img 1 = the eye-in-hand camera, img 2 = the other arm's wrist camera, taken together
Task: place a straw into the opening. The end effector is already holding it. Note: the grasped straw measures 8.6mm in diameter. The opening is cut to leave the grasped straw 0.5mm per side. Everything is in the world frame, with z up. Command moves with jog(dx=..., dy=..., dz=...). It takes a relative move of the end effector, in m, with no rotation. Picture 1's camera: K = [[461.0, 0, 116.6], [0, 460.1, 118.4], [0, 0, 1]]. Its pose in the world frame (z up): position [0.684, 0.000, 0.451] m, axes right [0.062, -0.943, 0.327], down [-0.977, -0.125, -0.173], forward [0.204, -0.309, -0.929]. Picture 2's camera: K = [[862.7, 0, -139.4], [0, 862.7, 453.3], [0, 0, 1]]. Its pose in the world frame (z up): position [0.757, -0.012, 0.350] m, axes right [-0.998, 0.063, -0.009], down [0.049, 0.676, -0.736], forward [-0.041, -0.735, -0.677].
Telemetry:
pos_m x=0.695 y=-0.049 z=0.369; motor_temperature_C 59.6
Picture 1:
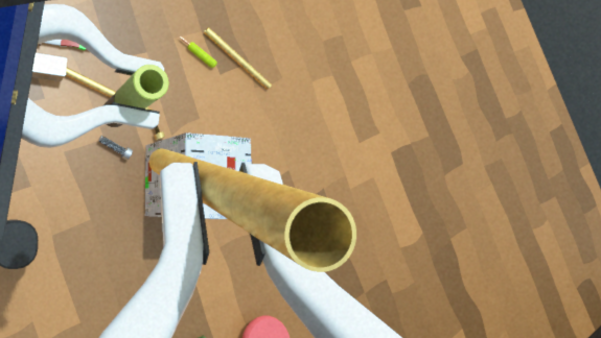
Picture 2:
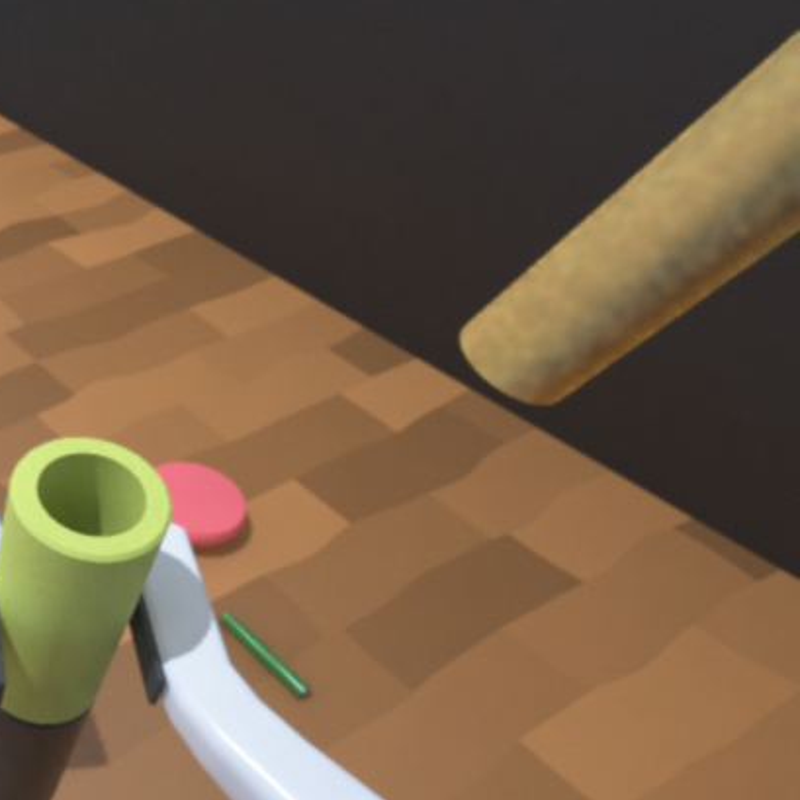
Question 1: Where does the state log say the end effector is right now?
x=0.695 y=-0.049 z=0.369
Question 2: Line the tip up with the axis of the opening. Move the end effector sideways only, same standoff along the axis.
jog(dx=0.031, dy=0.001, dz=0.000)
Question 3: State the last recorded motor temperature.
59.6 C
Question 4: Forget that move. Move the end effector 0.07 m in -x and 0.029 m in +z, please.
jog(dx=-0.070, dy=0.000, dz=0.029)
